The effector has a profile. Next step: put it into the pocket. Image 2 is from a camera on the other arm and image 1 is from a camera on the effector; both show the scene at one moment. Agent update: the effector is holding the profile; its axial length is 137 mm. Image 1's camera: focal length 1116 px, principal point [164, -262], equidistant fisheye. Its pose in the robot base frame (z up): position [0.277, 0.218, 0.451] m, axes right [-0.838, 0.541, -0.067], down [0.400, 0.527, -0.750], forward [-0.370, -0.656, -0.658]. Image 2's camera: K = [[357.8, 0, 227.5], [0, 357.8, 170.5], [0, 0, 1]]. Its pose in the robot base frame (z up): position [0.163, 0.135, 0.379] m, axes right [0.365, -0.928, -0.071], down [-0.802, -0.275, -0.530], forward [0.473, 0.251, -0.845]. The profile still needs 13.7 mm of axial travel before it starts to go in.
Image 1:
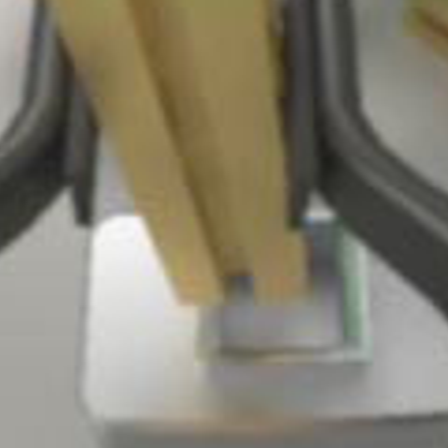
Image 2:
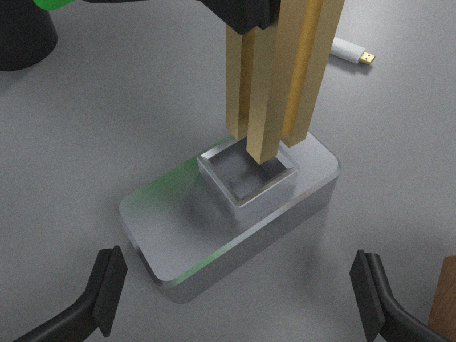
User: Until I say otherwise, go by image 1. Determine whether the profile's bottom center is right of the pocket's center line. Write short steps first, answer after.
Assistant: Bottom at [242, 246], pocket at [284, 285]
Gap along the axis ≈ 13.7 mm
Pushed straight in, it lands at [242, 276]
Its miss has a component of 41.6 px left
Scale that way ≈ 5.86 px/mm
Offset = 41.6 / 5.86 = 7.1 mm
=> no
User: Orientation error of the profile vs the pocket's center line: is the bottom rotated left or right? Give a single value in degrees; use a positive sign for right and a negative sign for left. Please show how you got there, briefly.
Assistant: Bottom at [242, 246]
50 mm back along its center line: [201, 94]
If it were straight, that would be at [237, 94]
The difference has a component of 36.0 px left
At about 8.04 px/mm, that's 36.0 / 8.04 = 4.5 mm
Its back end leans asin(4.5 / 50) = 5° that way, so its bottom points right
=> 5
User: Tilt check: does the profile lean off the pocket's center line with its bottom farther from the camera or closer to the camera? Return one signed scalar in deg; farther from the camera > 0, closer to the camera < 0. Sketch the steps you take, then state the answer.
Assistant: Bottom at [242, 246]
50 mm back along its center line: [201, 94]
If it were straight, that would be at [237, 94]
The difference has a component of 0.3 px farther from the camera
At about 6.84 px/mm, that's 0.3 / 6.84 = 0.0 mm
Its back end leans asin(0.0 / 50) = 0° that way
=> 0
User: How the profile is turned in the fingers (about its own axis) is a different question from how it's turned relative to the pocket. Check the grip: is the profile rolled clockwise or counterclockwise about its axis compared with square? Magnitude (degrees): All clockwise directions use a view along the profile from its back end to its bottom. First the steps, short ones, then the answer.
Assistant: Across its bottom, its midline runs from [180, 249] to [304, 243]
Square in the fingers, that would run from [180, 249] to [304, 243]
So it's rolled about 0°
=> 0 degrees
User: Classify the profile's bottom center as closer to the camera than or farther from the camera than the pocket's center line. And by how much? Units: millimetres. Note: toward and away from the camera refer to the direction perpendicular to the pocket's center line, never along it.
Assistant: 1.7 mm farther
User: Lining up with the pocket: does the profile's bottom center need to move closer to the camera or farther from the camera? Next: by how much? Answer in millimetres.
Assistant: 1.7 mm closer
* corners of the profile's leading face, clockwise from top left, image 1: [181, 195], [301, 188], [306, 299], [179, 305]
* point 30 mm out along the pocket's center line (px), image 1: [288, 216]
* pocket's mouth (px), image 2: [246, 160]
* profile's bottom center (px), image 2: [265, 133]
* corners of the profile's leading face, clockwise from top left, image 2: [225, 127], [270, 104], [305, 139], [259, 165]
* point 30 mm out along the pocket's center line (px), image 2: [244, 107]
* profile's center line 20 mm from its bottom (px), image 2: [270, 90]
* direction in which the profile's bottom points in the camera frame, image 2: [-0.01, 0.57, 0.82]
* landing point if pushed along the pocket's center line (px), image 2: [264, 155]
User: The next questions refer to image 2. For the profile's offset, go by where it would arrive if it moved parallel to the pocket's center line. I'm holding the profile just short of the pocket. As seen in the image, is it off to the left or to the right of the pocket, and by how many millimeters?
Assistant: To the right, 6.8 mm
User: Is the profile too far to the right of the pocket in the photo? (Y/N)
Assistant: Y
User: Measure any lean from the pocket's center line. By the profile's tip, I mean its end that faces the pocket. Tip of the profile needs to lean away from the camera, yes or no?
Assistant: Yes
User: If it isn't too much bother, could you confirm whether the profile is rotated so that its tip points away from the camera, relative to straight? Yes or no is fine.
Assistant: No
